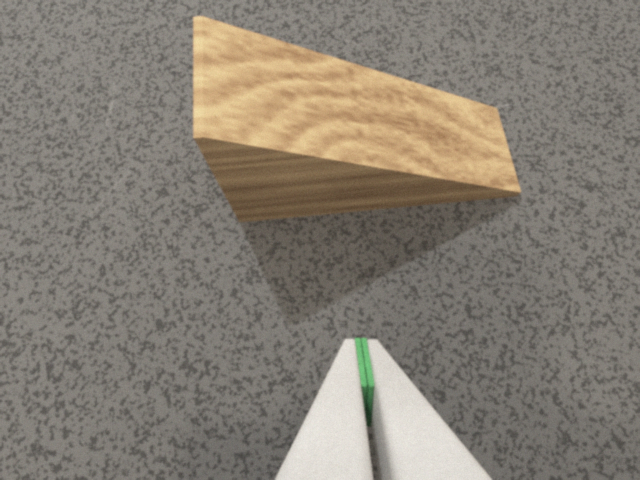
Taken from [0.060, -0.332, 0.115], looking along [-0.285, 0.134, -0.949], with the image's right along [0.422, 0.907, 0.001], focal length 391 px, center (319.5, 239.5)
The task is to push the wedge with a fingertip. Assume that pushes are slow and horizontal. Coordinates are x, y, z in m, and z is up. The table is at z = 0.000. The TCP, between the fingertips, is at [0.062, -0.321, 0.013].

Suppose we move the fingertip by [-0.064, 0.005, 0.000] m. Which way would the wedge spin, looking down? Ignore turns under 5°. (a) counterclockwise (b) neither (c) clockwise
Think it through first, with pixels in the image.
The push goes from [359, 357] to [276, 145].
In the image, it goes mostly up.
The center of mass is at [335, 141]. Projected to the push's height, it's at [334, 147].
The push's line passes left of the center of mass.
Pushing up, left of the center of mass, turns it clockwise.
Answer: c
